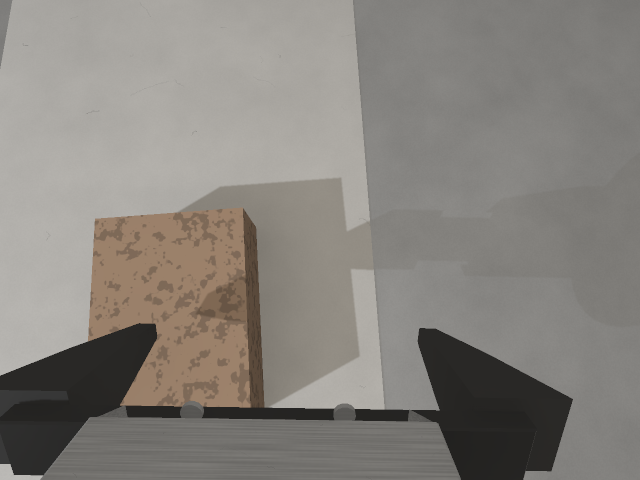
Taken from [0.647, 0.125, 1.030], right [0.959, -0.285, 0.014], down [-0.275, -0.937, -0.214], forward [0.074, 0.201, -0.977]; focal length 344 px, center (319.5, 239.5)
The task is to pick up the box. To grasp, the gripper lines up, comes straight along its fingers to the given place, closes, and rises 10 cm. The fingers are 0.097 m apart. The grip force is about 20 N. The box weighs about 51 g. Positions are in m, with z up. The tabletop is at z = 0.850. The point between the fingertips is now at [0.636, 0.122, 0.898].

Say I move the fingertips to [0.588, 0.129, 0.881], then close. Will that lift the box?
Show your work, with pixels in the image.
Open fingertips: [57, 346] and [293, 350]
Their height above the table: 0.031 m
Way in: clear.
The fingers overlap it by 0.006 m from their tips.
Width at the pads: 0.064 m
Once gripped, the pads press on it about 5° from head-on.
Weight: about 51 g
Center of mass: [184, 319]
The pads can hold that.
Answer: Yes

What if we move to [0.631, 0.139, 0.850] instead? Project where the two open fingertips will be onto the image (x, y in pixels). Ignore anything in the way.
[183, 297] and [372, 301]

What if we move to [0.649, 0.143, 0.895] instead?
[182, 267] and [428, 272]

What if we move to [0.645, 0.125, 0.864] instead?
[207, 316] and [414, 320]
